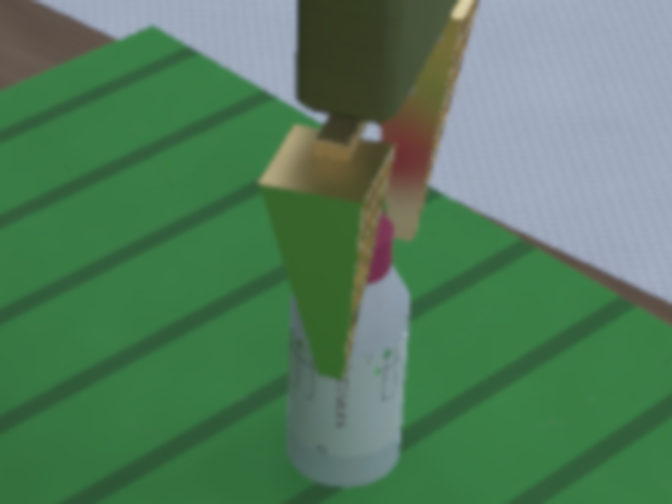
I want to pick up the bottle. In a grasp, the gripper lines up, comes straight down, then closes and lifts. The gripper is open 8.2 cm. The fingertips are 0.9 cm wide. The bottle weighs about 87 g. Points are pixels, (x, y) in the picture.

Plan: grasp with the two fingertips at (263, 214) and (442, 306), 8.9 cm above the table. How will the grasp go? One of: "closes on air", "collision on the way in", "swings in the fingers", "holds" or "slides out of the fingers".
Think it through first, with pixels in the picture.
Way in: clear.
The fingers overlap it by 1.4 cm from their tips.
Width at the pads: 2.7 cm
Once gripped, the pads press on it head-on.
Weight: about 87 g
Center of mass: (347, 355), 0.1 cm horizontally from the middle of where it's gripped
The pads can hold that.
Answer: holds
